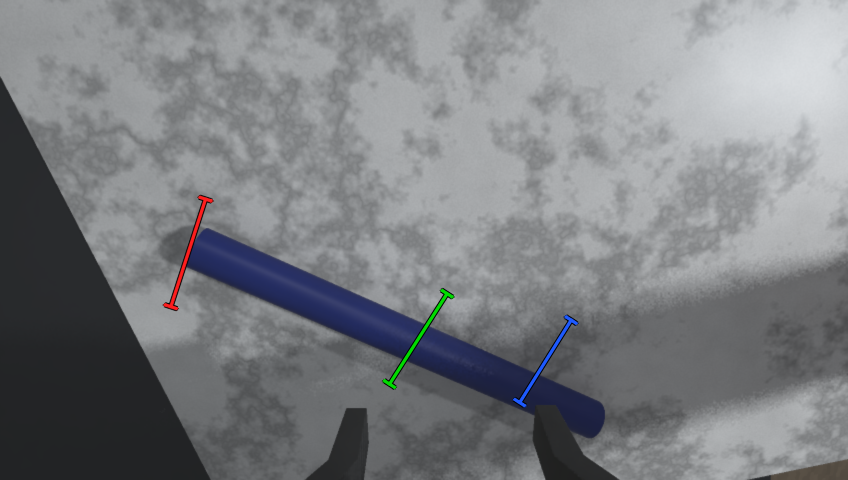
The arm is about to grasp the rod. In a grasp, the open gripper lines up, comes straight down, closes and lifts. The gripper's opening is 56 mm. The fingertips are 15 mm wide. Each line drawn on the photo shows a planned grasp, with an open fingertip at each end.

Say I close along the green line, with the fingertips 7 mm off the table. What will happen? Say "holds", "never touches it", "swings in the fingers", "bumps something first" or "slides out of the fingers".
holds

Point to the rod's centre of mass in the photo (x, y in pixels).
(409, 339)
